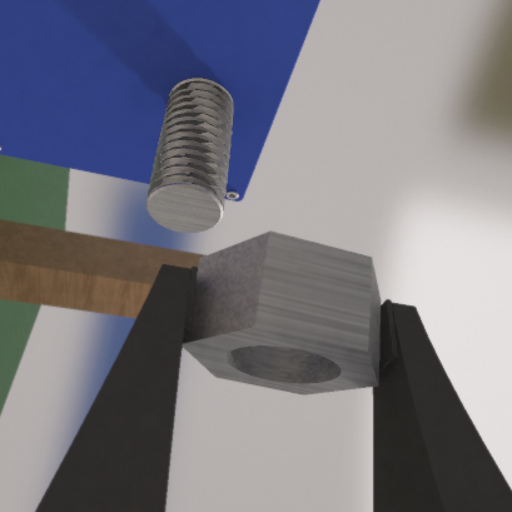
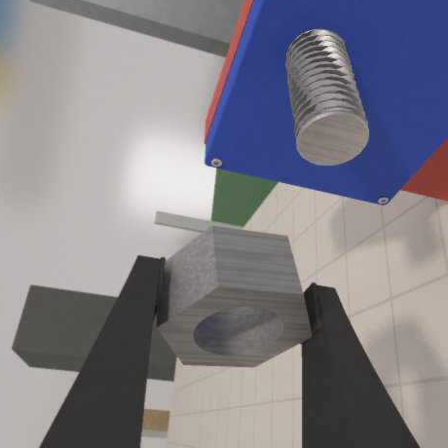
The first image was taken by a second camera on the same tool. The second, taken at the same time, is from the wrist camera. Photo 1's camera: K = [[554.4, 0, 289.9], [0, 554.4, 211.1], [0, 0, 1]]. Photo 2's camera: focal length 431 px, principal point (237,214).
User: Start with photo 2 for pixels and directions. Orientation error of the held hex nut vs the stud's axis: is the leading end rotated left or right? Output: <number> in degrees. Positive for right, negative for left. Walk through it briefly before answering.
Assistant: Leading end at (230,272)
20 mm back along its center line: (238,331)
If it were straight, that would be at (230,335)
The difference has a component of 9.4 px right
At about 3.62 px/mm, that's 9.4 / 3.62 = 2.6 mm
Its back end leans asin(2.6 / 20) = 7° that way, so its leading end points left
So: -7
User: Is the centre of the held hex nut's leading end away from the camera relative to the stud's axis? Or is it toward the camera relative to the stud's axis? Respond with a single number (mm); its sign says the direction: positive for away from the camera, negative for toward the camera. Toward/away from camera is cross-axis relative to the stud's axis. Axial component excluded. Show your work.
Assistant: Photo 2: leading end at (230,272), stud at (332,141)
Photo 1: leading end at (293,279), stud at (184,211)
Let g be the gap along the axis, d the offset away from photo 2's camera, and s the offset to the right in photo 2
s ≈ -35.2 mm
In photo 2 it looks 31.6 mm out along the axis: 0.68 g + 0.72 d + 0.13 s = 31.6
In photo 1 it looks 11.9 mm out along the axis: 0.79 g - 0.57 d + 0.23 s = 11.9
Solving: g = 36.6 mm, d = 15.7 mm
So: 15.7
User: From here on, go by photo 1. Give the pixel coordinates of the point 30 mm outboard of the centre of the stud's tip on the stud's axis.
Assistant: (171,298)
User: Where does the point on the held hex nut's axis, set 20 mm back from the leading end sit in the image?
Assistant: (283,364)
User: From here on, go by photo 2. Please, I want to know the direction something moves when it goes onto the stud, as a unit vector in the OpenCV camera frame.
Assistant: [0.00, -0.78, 0.63]
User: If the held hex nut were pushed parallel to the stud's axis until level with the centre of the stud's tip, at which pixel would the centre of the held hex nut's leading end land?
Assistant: (231,184)
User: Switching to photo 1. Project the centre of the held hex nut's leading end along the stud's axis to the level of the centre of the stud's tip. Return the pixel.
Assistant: (293,164)
